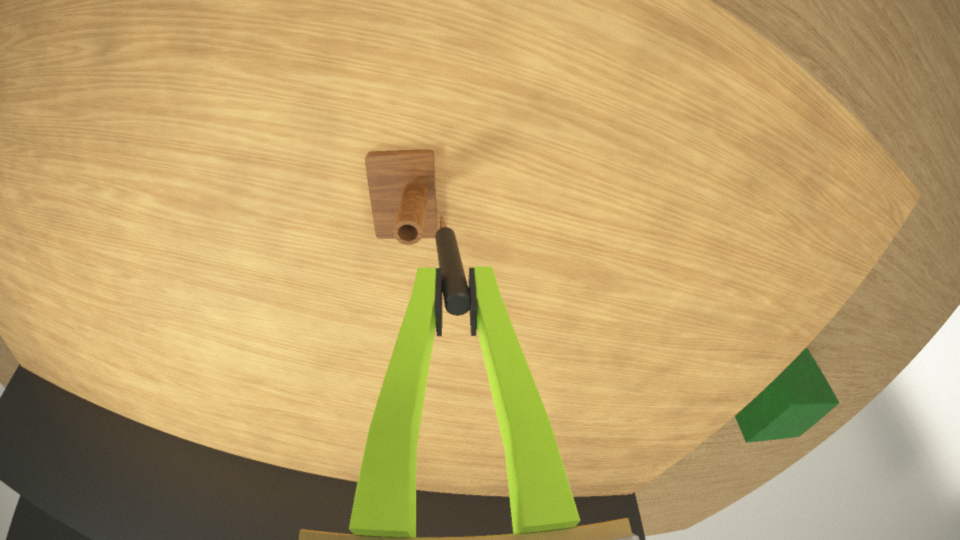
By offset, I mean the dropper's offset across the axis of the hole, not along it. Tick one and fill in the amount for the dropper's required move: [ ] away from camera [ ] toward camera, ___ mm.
Away from camera, 18.2 mm

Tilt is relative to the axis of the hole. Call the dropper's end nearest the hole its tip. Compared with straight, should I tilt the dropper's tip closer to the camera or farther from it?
Closer to the camera.

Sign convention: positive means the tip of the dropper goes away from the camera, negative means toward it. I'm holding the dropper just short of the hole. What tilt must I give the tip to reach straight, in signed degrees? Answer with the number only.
-12

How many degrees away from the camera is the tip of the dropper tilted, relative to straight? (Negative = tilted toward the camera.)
12°

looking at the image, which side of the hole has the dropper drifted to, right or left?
right

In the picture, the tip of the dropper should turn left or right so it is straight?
right

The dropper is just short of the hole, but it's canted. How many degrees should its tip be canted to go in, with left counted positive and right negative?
-5°
